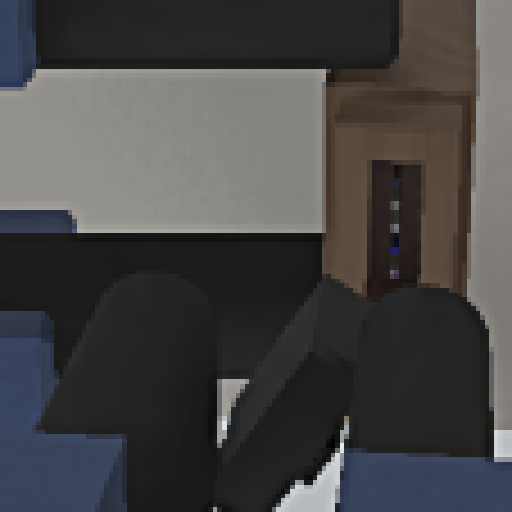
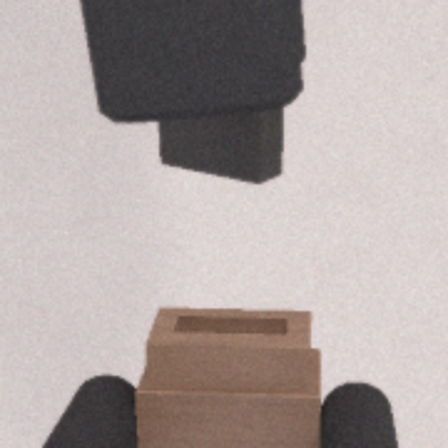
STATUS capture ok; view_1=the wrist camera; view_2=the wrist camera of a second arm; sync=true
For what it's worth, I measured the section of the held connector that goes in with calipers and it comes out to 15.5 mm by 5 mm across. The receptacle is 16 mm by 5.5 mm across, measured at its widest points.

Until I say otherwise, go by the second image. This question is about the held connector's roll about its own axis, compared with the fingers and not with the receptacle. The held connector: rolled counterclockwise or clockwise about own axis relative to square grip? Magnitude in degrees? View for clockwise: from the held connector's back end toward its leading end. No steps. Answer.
31° clockwise
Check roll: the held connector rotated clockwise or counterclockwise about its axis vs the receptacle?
clockwise
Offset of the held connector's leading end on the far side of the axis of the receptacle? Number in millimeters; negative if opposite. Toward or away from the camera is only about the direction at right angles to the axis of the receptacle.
-6.9
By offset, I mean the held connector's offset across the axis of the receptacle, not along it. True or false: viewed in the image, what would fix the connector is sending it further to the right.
True
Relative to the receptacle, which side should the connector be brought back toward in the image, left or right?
Right
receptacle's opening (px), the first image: [394, 235]
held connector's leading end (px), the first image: [303, 351]
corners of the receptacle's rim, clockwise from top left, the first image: [368, 160], [424, 162], [419, 307], [365, 304]
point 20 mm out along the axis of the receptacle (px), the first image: [385, 334]
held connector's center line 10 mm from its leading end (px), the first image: [289, 412]
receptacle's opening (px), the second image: [231, 325]
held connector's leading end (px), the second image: [220, 170]
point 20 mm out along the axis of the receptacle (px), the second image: [229, 189]
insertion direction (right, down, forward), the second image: [0.00, 0.91, 0.41]
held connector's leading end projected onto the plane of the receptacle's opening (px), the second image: [223, 346]
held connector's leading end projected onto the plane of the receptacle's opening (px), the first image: [324, 227]
